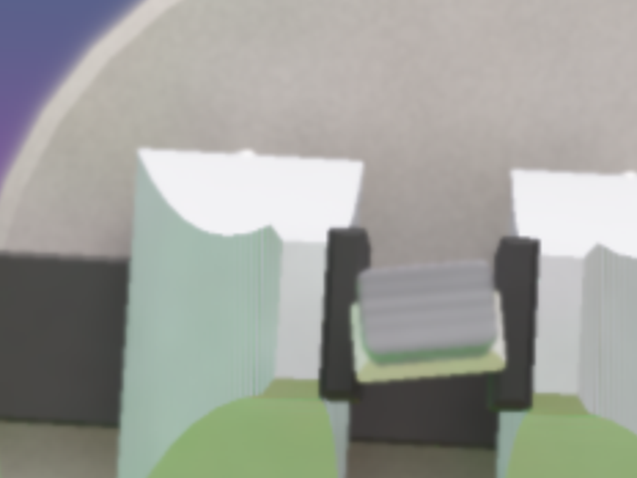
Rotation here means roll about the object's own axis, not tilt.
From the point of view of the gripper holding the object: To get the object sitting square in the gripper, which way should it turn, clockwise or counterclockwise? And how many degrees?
counterclockwise, 8°
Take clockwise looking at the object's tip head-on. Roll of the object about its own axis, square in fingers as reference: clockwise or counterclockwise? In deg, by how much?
counterclockwise, 8°
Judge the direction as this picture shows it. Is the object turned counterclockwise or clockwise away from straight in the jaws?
counterclockwise
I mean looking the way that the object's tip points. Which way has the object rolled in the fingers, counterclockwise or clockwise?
clockwise
